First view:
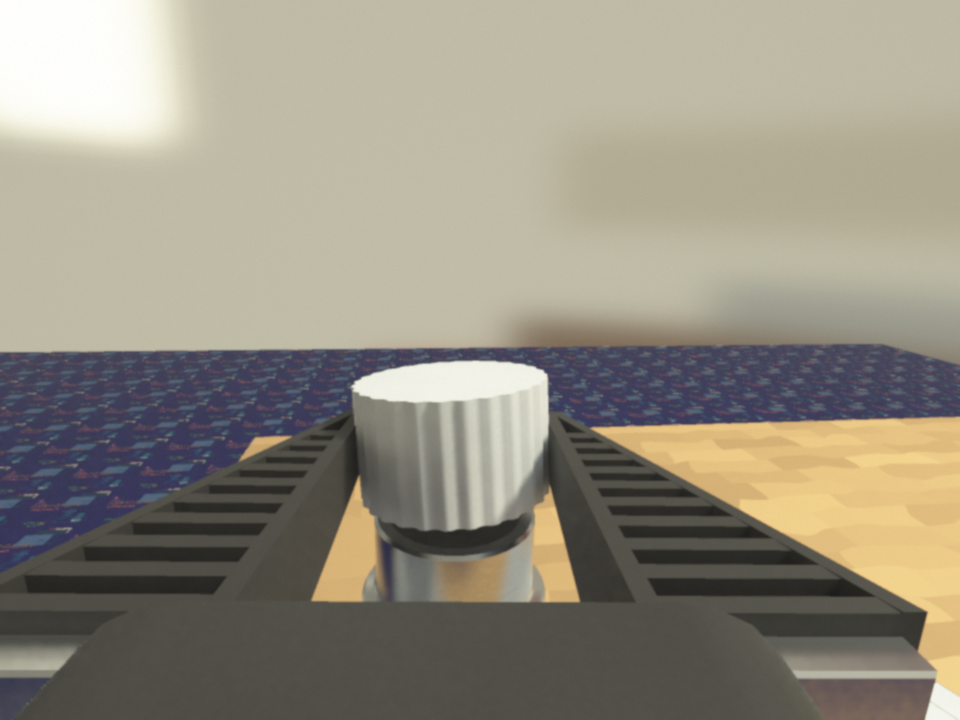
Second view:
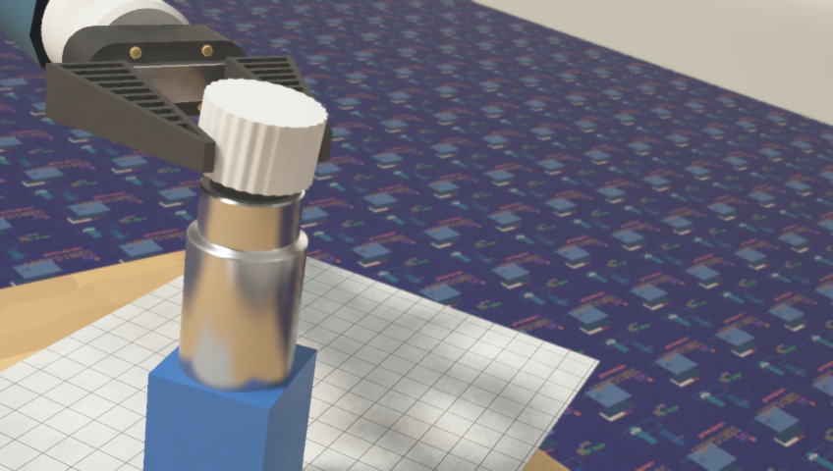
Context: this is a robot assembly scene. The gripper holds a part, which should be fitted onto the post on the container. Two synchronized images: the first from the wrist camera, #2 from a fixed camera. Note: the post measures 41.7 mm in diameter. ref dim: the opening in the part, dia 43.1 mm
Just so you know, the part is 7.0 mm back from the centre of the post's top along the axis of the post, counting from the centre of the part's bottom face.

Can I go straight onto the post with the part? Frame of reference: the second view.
No. Tilt the part's rear end 6 degrees left and 2 degrees away from the camera, pivoting on its bottom. Then push it straight on.
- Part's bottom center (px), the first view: (456, 486)
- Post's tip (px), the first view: (455, 510)
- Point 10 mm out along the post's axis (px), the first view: (455, 475)
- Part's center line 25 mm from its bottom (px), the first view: (450, 391)
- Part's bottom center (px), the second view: (253, 168)
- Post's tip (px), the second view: (252, 184)
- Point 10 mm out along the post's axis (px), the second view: (254, 161)
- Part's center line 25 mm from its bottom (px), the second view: (265, 110)
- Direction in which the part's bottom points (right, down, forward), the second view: [-0.25, 0.87, 0.42]
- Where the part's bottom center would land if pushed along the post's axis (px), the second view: (251, 184)
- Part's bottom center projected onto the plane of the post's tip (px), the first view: (456, 510)
